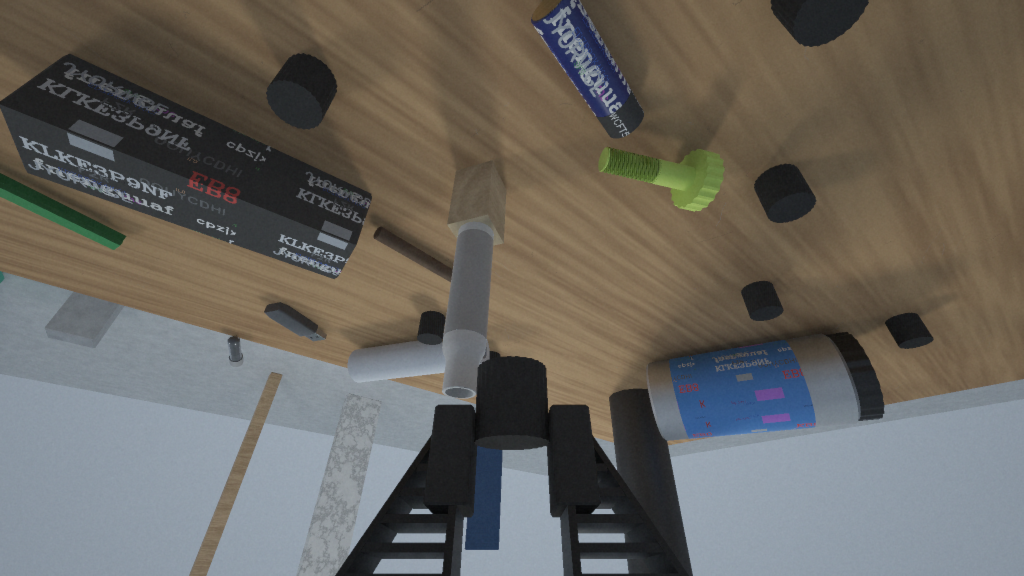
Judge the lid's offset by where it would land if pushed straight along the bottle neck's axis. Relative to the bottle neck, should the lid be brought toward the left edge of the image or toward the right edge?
It should be brought toward the left edge.

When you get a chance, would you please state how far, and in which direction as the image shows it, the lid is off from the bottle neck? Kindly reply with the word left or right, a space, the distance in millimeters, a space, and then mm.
right 14.3 mm

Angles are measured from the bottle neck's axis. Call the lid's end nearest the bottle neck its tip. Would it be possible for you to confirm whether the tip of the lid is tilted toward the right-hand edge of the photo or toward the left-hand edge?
It is tilted toward the left-hand edge.

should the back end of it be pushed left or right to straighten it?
left

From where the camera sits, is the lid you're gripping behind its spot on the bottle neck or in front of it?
In front

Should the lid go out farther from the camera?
Yes

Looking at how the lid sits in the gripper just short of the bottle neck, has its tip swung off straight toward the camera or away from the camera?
Its tip has swung 2° toward the camera.

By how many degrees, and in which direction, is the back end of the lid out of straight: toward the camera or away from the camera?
2°, away from the camera
